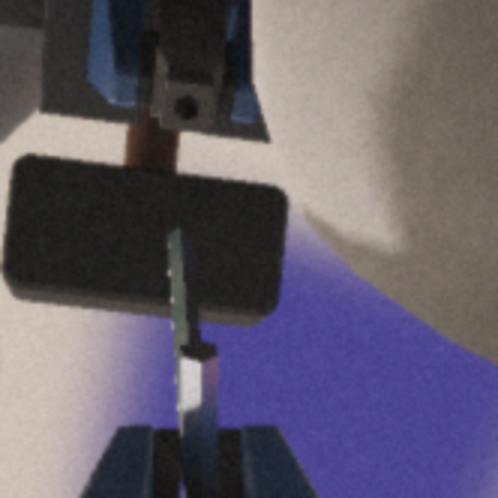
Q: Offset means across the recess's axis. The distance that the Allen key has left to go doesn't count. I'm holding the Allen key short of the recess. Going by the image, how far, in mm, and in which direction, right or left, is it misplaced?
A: 0.7 mm, left

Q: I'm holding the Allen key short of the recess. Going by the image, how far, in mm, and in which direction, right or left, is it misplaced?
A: 0.7 mm, left

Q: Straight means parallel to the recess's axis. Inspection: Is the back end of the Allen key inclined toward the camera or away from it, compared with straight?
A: The back end is inclined 2° toward the camera.

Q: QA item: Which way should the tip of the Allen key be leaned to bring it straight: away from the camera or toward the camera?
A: The tip should be leaned 2° toward the camera.

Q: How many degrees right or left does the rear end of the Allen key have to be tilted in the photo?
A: 2° left.

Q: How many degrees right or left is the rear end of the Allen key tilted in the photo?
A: 2° right.

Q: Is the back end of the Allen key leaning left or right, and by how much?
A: Right, 2°

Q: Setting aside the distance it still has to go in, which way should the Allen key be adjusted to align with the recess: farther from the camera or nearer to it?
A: Nearer
